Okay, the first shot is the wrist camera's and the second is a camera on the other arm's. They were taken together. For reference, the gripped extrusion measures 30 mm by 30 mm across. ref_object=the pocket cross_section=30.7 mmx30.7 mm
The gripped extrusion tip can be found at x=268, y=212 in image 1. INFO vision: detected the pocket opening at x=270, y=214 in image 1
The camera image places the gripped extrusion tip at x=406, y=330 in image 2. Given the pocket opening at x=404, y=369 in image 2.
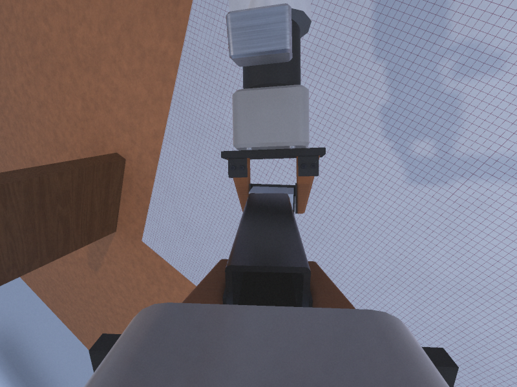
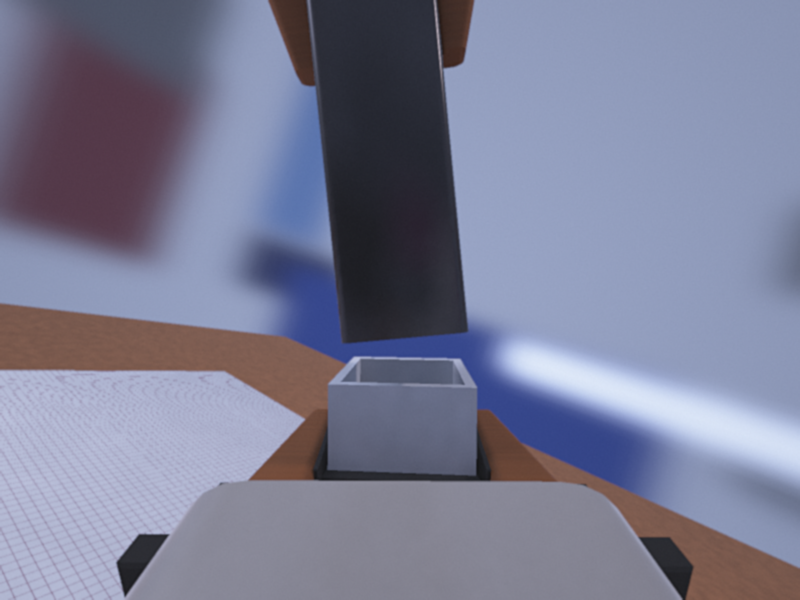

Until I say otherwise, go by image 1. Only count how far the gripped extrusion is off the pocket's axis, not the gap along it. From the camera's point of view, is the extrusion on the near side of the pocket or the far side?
The near side.
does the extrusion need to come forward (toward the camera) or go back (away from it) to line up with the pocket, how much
back, 5.9 mm
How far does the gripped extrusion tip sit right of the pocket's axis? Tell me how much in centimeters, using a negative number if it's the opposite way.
-0.22
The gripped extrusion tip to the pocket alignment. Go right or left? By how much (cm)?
0.22 cm right
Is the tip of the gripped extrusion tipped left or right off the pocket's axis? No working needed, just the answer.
Left
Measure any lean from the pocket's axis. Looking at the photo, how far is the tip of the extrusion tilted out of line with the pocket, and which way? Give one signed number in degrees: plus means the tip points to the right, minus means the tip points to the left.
-6°
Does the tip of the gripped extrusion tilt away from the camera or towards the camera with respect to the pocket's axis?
Away
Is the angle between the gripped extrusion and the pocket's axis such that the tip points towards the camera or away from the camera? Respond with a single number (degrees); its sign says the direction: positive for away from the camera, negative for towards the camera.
+2
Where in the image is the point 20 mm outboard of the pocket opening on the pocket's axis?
x=267, y=223
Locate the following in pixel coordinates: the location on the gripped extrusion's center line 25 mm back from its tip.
x=268, y=225
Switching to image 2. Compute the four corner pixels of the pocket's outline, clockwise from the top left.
x=360, y=358, x=453, y=360, x=465, y=384, x=340, y=381
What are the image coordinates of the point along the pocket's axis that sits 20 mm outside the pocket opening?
x=405, y=300
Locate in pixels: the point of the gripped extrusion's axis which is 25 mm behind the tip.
x=397, y=238
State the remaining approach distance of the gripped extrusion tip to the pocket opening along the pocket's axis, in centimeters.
1.20 cm
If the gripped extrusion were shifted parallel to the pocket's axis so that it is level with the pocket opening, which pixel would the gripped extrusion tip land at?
x=406, y=374
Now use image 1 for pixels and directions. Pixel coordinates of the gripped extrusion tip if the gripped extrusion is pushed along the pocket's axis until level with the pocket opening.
x=269, y=207
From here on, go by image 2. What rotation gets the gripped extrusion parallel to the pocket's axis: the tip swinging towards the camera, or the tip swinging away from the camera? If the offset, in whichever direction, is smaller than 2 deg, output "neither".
neither
